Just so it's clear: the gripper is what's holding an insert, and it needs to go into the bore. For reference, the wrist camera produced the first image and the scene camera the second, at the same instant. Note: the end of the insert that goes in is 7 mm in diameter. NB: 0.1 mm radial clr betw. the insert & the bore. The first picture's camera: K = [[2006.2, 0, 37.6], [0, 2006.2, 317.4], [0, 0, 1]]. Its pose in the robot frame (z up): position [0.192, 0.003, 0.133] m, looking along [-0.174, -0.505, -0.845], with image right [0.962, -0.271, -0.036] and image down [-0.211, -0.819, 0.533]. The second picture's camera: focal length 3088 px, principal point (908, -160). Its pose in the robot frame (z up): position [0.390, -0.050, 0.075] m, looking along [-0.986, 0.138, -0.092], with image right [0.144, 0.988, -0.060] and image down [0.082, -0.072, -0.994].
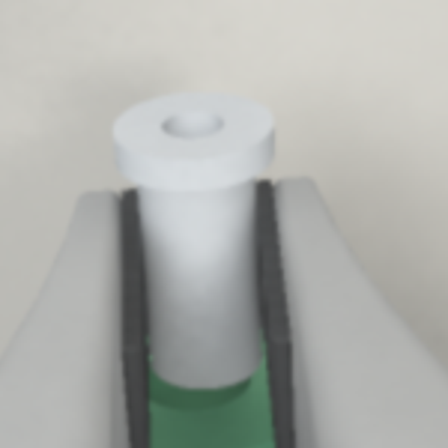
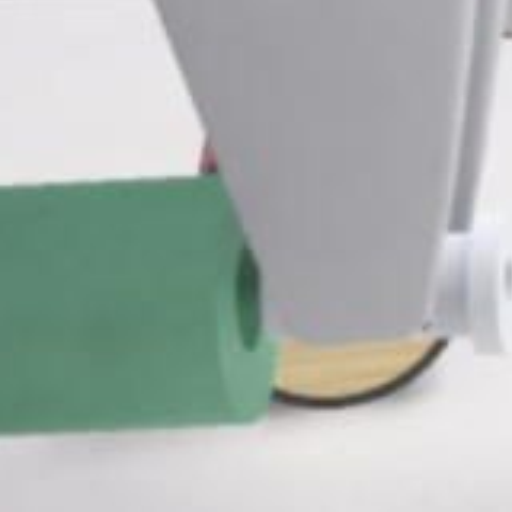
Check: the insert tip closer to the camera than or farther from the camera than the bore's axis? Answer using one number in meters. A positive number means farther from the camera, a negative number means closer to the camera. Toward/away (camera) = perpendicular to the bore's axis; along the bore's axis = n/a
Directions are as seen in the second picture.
-0.0010
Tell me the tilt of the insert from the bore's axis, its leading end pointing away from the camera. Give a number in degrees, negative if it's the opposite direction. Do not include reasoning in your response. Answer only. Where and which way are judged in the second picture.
0
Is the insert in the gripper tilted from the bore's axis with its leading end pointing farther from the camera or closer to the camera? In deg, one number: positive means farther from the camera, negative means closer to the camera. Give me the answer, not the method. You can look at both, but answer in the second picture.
0
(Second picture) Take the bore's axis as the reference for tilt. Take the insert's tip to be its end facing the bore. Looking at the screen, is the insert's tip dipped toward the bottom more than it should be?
No
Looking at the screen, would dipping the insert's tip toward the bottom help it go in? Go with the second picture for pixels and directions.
Yes
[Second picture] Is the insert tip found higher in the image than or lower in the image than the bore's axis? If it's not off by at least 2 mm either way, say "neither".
neither
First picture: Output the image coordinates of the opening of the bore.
(194, 377)
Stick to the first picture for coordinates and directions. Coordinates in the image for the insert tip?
(206, 358)
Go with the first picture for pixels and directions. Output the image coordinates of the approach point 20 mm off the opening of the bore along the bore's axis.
(175, 93)
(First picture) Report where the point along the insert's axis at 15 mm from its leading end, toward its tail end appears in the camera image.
(193, 142)
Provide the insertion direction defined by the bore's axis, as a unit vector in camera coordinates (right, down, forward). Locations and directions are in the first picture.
[0.09, 0.84, 0.53]
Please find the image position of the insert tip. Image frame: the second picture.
(273, 288)
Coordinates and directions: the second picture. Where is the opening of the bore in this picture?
(249, 298)
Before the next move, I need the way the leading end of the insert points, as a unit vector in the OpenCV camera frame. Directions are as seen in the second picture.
[-1.00, 0.02, 0.04]
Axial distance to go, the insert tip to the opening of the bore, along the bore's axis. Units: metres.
0.0019 m
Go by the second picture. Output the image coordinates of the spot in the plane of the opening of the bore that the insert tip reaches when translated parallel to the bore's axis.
(245, 289)
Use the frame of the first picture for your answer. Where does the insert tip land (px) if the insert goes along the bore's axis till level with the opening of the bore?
(207, 383)
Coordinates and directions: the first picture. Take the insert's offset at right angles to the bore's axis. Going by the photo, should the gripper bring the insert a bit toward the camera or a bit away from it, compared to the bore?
A bit away from the camera, 0.8 mm.
